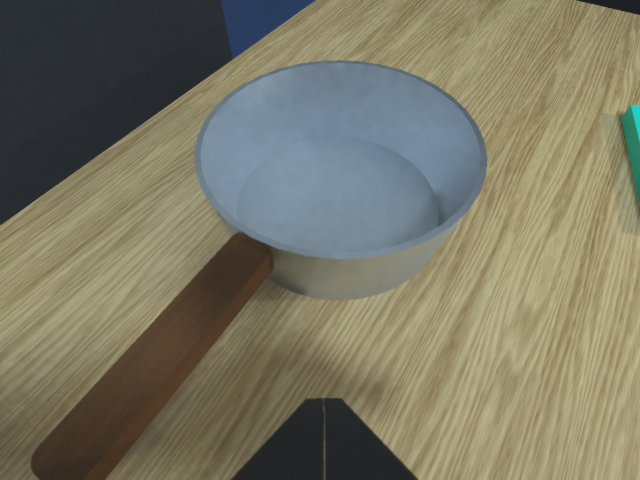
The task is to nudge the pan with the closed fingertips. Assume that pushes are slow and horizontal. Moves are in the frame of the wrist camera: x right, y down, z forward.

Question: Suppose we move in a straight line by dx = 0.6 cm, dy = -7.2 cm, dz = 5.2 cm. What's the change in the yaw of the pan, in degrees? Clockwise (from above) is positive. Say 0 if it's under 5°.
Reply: 0

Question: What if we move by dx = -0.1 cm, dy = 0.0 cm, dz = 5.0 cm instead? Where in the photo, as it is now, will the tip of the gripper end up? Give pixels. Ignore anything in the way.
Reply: [320, 367]

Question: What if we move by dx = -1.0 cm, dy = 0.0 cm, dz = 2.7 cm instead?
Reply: [300, 383]
